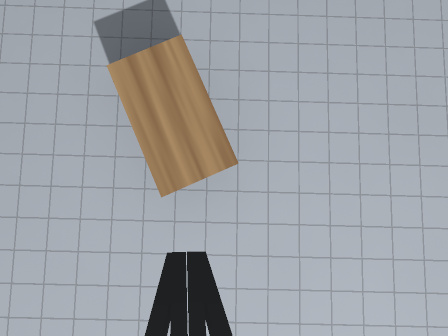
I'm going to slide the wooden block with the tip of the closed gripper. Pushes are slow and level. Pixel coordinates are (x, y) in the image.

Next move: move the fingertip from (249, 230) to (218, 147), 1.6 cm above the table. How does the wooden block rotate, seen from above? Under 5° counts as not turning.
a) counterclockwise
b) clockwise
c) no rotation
a
